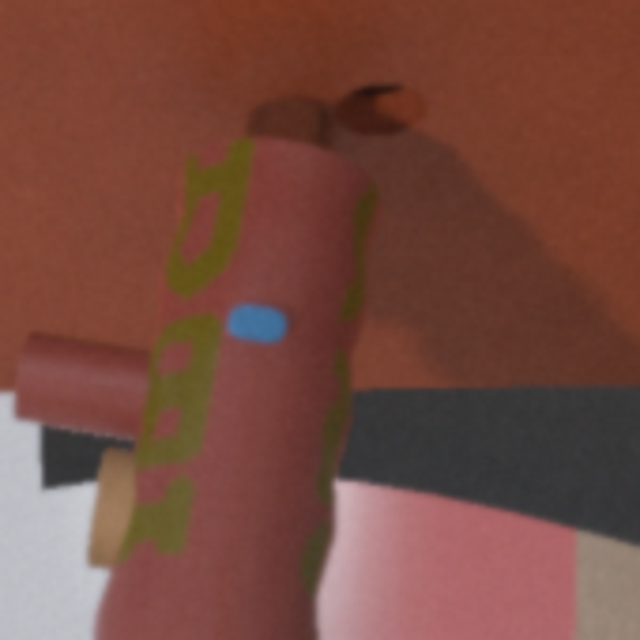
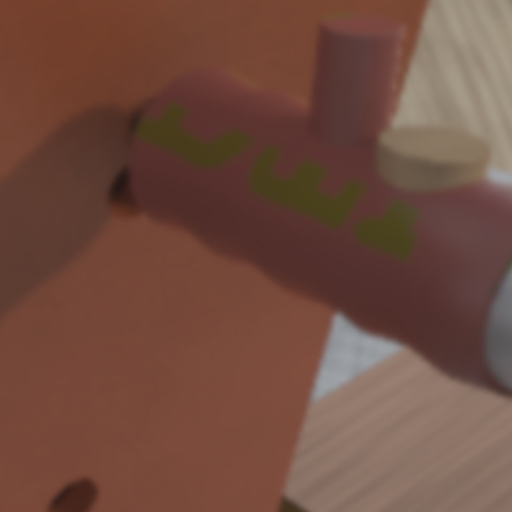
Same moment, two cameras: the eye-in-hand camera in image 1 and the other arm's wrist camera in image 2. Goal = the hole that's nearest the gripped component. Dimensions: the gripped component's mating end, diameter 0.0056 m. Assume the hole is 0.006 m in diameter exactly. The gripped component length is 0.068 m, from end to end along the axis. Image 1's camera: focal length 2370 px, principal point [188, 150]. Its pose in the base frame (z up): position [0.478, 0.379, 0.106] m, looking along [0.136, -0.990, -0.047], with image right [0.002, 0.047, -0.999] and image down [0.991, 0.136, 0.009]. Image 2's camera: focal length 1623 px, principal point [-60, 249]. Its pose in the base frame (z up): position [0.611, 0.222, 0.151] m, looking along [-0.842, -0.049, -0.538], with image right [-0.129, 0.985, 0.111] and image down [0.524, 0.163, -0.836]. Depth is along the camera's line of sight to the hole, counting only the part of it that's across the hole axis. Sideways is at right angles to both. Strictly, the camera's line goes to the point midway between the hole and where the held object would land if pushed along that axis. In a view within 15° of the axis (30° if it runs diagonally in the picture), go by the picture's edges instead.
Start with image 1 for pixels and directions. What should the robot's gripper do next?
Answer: Tilt the gripped component's back end 11° to the right, pivoting on its tip. Shift the gripped component 5.7 mm to the right and 0.6 mm further from the camera. Then slide it straight in.
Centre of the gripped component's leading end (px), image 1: [292, 121]
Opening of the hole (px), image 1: [380, 110]
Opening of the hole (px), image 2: [137, 186]
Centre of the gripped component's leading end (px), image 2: [153, 129]
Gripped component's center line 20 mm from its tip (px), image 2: [334, 211]
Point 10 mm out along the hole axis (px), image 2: [218, 249]
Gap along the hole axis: 0.7 mm
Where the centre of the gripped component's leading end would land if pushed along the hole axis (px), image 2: [148, 125]
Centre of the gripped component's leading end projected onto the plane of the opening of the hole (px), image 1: [291, 112]
